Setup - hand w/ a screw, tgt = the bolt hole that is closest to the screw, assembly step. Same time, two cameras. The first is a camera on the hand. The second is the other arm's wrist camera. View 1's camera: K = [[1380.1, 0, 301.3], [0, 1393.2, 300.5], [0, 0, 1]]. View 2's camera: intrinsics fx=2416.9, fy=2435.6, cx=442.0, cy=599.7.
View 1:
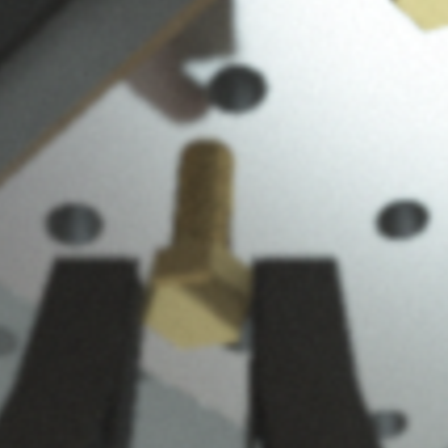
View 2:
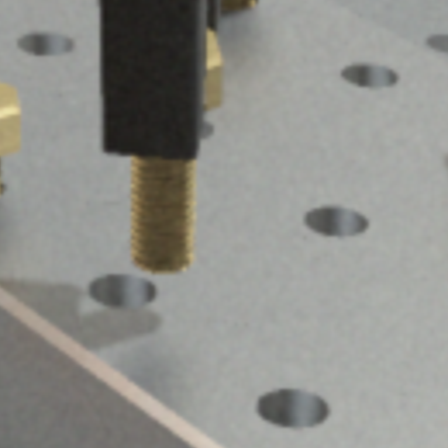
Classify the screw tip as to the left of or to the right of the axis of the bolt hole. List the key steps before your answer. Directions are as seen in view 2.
Tip at [162, 258], bolt hole at [122, 290]
Gap along the axis ≈ 7.6 mm
Pushed straight in, it lands at [160, 312]
Its miss has a component of 38.5 px to the right
Scale that way ≈ 8.01 px/mm
Offset = 38.5 / 8.01 = 4.8 mm
So: Right

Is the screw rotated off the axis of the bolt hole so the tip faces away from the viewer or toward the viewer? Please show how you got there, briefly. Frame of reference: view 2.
Tip at [162, 258]
10 mm back along its center line: [163, 187]
If it were straight, that would be at [164, 184]
The difference has a component of 3.5 px toward the viewer
At about 3.75 px/mm, that's 3.5 / 3.75 = 0.9 mm
Its back end leans asin(0.9 / 10) = 5° that way, so its tip points away from the viewer
So: Away

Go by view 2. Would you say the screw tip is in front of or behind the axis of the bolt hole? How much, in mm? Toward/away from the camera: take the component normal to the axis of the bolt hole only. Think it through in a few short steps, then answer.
View 2: tip at [162, 258], bolt hole at [122, 290]
View 1: tip at [207, 157], bolt hole at [237, 89]
Let g be the gap along the axis, d the offset away from view 2's camera, and s the offset to the right in view 2
s ≈ 4.8 mm
In view 2 it looks 4.1 mm out along the axis: 0.88 g + 0.48 d = 4.1
In view 1 it looks -5.0 mm across the axis (right is positive): 1.0 d + 0.04 s = -5.0
Solving: g = 7.5 mm, d = -5.2 mm
So: 5.2 mm in front
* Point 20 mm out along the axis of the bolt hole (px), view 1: [247, 188]
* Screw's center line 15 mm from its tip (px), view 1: [201, 234]
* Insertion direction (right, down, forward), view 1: [-0.09, -0.72, 0.69]
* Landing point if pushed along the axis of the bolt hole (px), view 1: [204, 122]

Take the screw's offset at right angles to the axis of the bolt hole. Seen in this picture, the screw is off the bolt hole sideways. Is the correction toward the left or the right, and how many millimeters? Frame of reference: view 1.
Toward the right, 4.9 mm

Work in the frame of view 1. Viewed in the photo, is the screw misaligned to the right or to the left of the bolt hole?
Left
